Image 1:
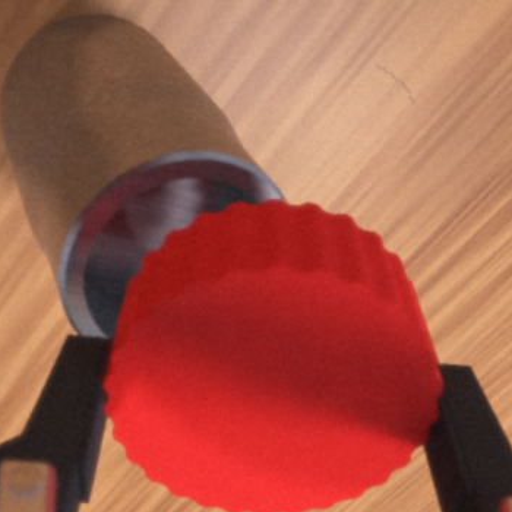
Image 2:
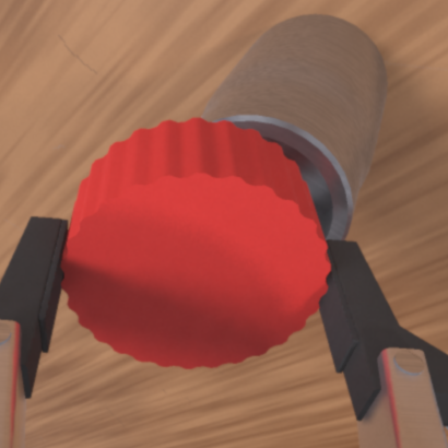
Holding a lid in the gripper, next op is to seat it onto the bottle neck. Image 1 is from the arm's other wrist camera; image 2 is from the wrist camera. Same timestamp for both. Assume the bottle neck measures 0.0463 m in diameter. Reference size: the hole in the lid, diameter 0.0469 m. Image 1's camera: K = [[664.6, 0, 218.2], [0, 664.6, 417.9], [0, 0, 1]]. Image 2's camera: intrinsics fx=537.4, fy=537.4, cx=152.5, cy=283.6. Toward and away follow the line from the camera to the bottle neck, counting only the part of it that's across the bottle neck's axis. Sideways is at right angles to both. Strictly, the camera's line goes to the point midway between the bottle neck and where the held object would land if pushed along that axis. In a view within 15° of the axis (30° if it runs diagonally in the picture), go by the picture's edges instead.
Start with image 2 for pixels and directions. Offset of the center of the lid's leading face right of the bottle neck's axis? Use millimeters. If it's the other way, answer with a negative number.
-10.2
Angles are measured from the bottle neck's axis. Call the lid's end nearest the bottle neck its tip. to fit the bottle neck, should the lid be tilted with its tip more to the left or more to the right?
right
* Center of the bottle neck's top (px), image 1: (185, 276)
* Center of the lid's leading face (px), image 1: (267, 338)
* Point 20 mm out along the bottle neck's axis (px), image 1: (220, 340)
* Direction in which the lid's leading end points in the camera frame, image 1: [0.03, -0.69, 0.72]
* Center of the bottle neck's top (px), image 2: (251, 208)
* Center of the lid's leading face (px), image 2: (191, 227)
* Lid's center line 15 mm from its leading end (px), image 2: (193, 273)
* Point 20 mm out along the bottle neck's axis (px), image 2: (228, 256)
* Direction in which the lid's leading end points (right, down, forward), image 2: [0.03, -0.69, 0.72]
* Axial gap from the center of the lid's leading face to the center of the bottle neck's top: 17.8 mm
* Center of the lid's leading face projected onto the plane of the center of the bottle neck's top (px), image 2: (215, 187)
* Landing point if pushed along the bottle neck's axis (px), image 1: (232, 283)
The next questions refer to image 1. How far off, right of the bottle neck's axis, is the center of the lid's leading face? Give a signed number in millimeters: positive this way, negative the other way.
7.0
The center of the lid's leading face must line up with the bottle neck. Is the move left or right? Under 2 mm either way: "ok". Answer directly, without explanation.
Left
